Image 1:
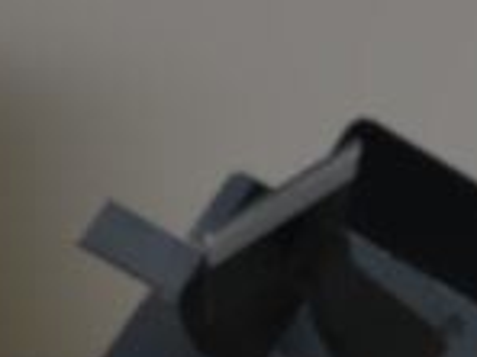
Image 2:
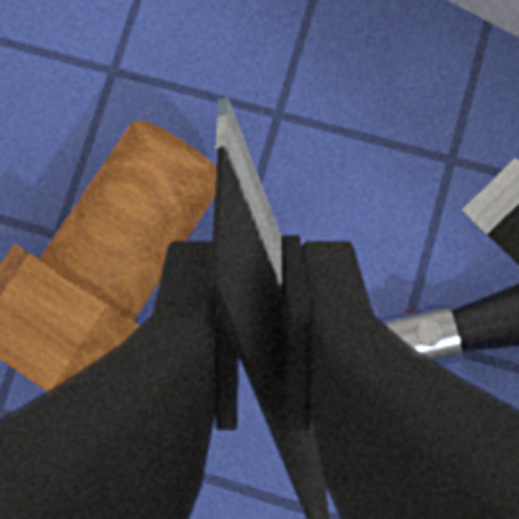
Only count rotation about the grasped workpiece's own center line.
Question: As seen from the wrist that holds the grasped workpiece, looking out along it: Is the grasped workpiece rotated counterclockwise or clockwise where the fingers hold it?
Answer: Counterclockwise
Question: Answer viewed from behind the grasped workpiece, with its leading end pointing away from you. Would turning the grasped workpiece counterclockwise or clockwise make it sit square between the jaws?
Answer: Clockwise
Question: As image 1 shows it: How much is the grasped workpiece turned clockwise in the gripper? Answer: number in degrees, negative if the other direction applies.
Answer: 19
